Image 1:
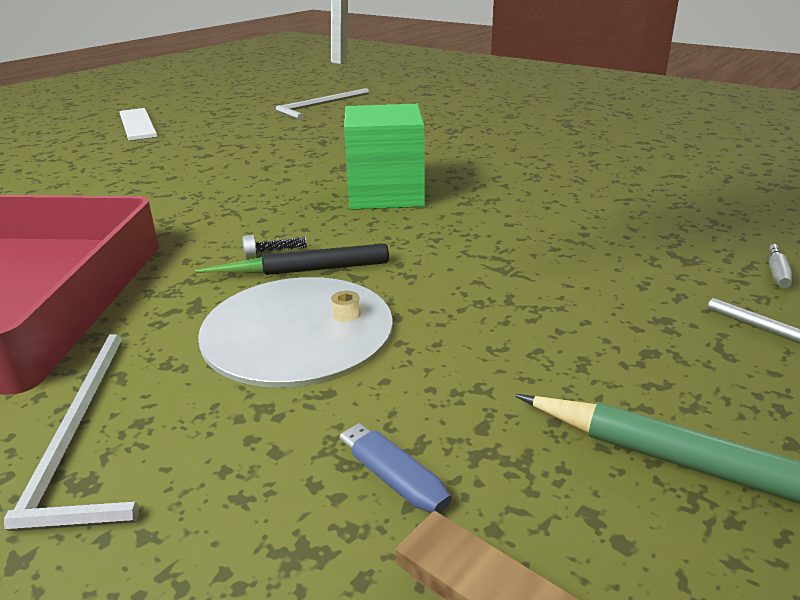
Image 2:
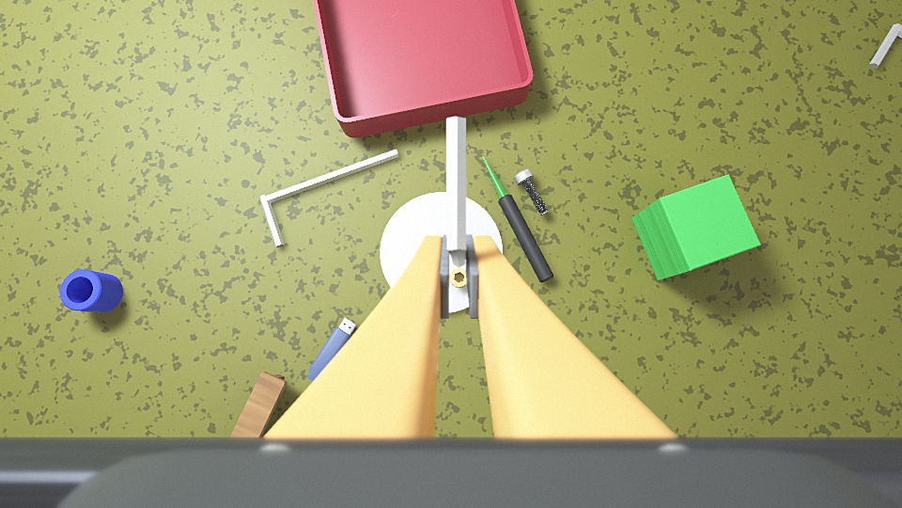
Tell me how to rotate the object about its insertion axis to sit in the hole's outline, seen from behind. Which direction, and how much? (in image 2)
Clockwise, 10 degrees
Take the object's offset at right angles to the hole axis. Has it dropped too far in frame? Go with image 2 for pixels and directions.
Yes
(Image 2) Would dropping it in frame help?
No
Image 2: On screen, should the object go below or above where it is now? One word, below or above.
above
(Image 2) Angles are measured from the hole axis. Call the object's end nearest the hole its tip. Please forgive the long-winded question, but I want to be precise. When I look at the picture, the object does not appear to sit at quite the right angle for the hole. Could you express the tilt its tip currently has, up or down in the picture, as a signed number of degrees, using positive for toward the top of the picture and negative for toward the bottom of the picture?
+5°
